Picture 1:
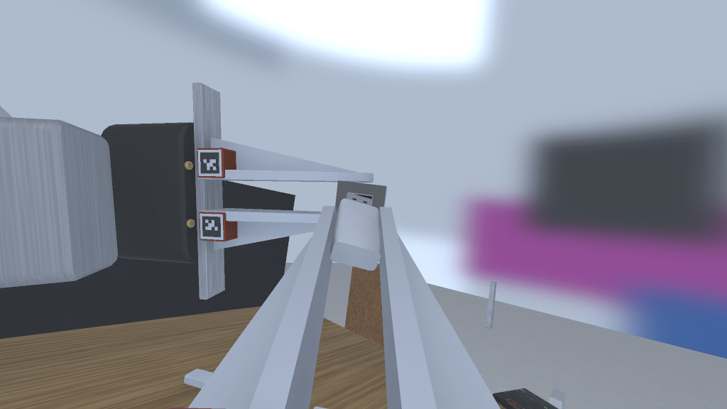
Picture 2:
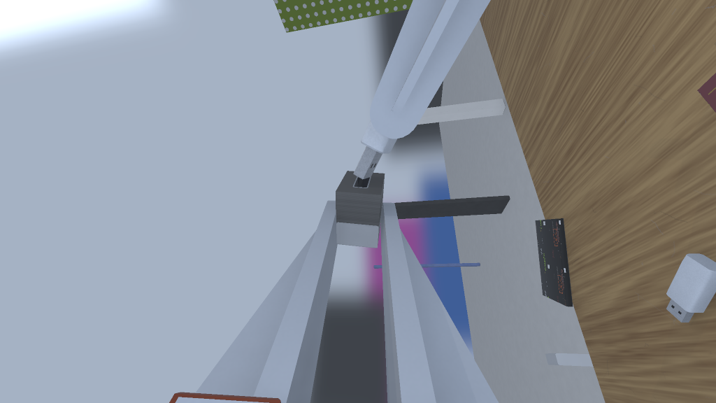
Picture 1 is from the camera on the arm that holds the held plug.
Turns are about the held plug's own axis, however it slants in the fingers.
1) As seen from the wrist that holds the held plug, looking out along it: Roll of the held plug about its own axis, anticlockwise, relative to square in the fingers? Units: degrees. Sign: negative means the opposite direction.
-16.5

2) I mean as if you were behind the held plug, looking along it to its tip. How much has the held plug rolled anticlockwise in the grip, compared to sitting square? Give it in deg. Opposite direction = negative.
-16.5

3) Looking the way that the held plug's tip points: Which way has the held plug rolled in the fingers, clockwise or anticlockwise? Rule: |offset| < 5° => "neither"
clockwise
